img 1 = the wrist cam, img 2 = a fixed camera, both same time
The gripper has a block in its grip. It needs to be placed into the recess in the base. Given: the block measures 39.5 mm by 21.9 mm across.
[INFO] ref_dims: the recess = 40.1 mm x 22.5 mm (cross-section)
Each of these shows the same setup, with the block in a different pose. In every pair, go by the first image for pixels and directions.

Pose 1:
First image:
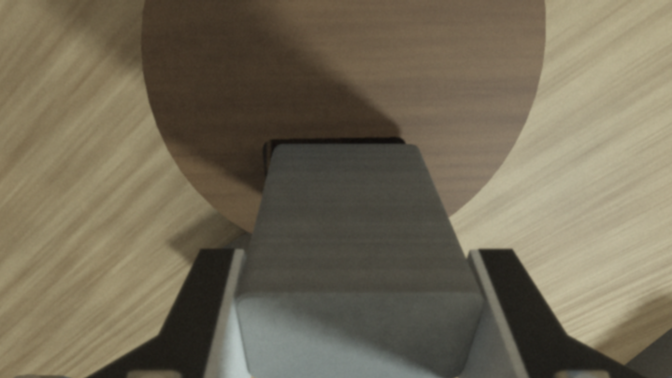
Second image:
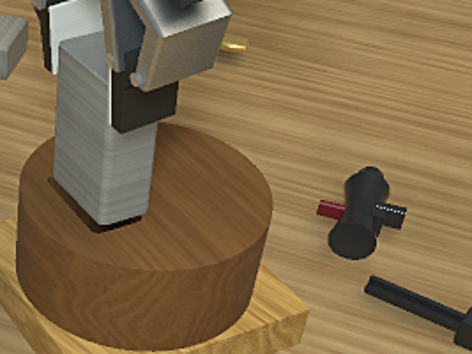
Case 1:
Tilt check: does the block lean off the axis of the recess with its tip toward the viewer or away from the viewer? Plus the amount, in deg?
0°
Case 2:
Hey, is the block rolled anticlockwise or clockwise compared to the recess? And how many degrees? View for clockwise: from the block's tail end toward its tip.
0°
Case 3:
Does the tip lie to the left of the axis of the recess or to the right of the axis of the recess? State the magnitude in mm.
Right, 3 mm
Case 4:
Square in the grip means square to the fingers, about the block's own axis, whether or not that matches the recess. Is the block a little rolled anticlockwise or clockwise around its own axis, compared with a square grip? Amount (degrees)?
0°
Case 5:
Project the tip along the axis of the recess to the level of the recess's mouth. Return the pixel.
(344, 174)
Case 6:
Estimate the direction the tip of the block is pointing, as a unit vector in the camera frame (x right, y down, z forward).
[0.00, -0.63, 0.78]

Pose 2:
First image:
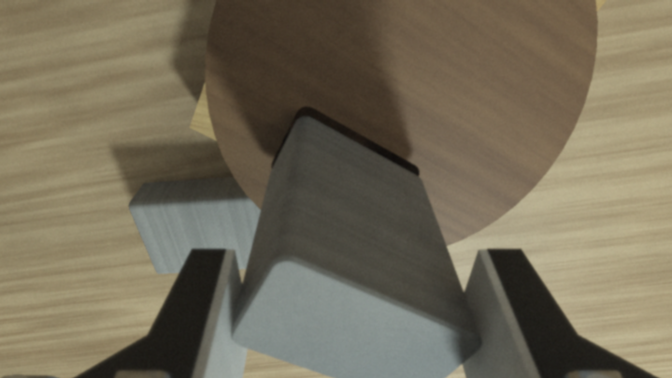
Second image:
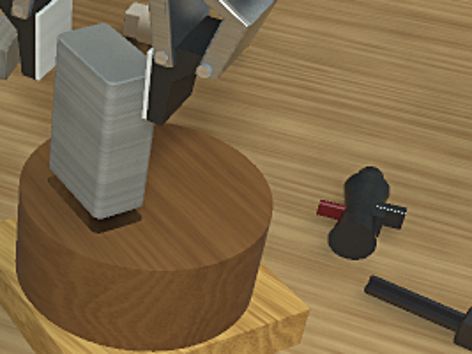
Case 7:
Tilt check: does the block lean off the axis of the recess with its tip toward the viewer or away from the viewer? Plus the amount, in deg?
0°
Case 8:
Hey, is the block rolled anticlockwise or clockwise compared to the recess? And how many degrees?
0°
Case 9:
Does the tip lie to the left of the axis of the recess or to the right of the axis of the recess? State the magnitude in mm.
0 mm
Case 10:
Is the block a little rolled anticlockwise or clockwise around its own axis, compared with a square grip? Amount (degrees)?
Clockwise, 29°
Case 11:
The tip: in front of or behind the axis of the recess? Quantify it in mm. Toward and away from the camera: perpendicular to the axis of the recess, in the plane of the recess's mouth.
0 mm
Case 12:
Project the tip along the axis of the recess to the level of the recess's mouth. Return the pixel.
(345, 170)
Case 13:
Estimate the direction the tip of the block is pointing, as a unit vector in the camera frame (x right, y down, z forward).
[0.00, -0.63, 0.78]
